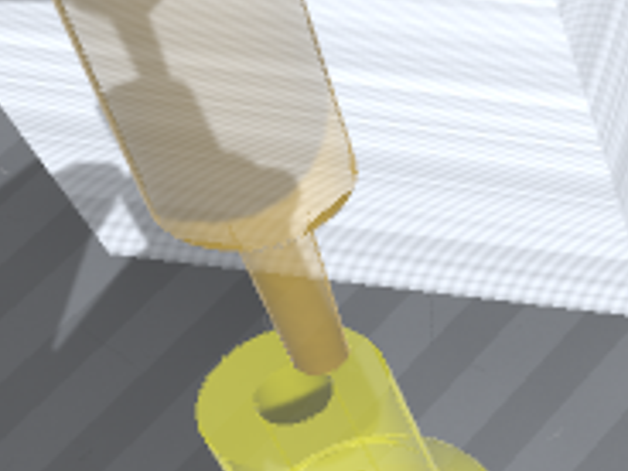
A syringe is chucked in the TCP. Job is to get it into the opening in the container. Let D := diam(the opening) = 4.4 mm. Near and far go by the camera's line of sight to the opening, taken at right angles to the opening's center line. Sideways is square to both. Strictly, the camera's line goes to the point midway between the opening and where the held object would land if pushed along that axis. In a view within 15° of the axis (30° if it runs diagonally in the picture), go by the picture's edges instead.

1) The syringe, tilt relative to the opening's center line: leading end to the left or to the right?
Left
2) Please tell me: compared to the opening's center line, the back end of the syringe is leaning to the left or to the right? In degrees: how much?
Right, 4°
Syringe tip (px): (320, 354)
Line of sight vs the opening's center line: 44°
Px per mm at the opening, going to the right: 18.6
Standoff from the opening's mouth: 1.6 mm
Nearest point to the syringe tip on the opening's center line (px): (283, 375)
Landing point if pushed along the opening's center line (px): (329, 372)
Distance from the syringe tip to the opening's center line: 2.3 mm
